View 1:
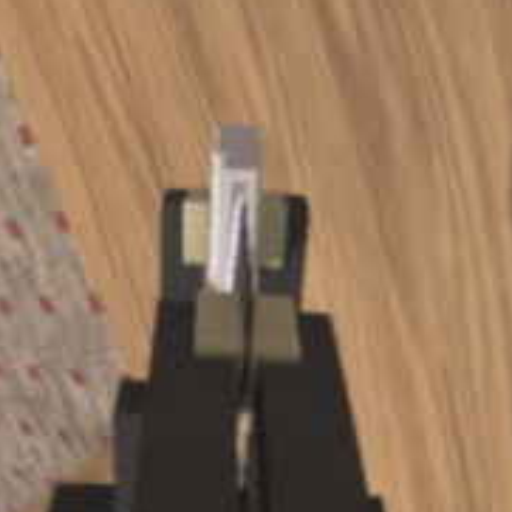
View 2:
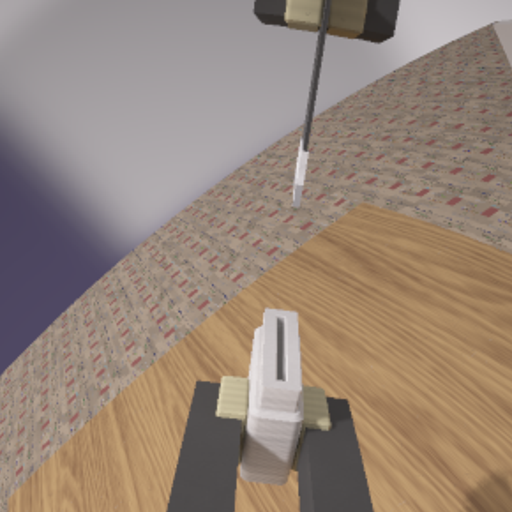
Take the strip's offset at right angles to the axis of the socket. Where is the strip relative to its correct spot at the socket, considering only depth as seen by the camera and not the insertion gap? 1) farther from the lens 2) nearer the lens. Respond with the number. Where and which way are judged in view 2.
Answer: 1

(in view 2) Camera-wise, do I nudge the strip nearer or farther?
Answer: nearer

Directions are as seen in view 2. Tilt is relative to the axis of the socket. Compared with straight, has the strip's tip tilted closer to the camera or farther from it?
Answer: Closer to the camera.

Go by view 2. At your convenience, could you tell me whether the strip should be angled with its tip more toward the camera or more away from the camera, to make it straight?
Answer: Away

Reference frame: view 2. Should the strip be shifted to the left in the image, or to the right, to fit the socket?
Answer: It should be shifted to the right.
